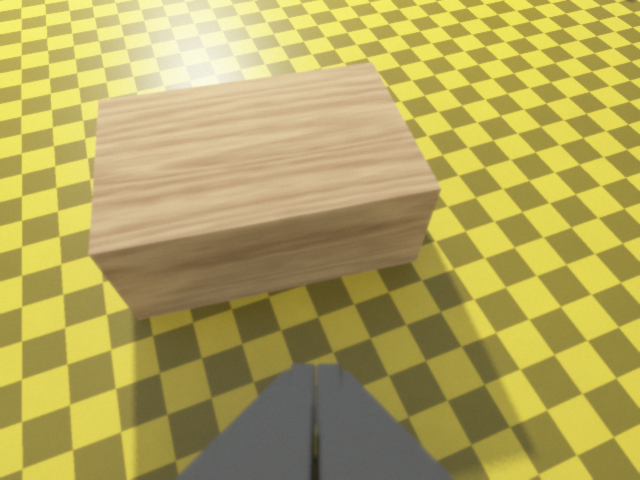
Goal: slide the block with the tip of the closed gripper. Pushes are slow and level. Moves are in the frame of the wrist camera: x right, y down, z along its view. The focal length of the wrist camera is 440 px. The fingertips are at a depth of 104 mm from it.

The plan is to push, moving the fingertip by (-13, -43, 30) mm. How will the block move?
It slides along with almost no turn.

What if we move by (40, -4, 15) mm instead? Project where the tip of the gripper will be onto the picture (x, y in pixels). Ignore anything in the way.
(463, 360)
